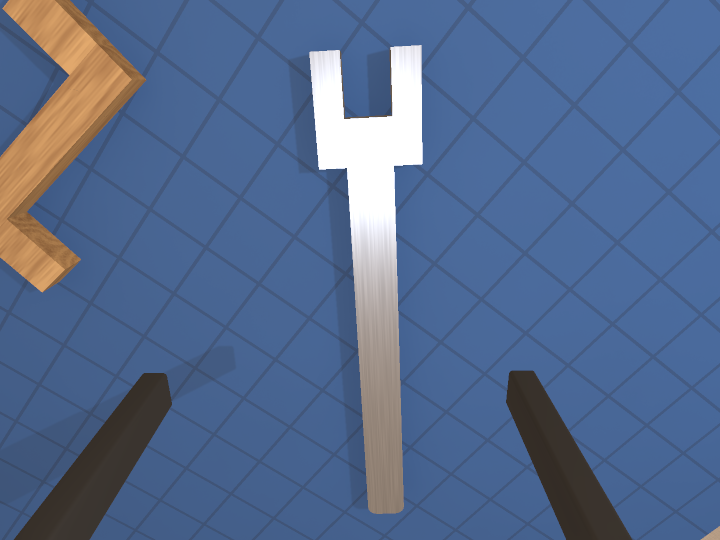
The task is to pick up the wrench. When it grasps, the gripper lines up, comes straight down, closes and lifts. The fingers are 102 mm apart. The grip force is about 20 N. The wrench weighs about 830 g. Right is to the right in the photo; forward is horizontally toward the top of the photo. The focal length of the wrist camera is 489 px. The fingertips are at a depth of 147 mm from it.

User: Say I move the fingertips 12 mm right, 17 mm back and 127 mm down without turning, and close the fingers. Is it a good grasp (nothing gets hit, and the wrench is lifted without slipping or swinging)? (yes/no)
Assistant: yes

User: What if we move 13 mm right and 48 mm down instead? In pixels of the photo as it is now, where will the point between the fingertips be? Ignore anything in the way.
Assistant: [377, 317]
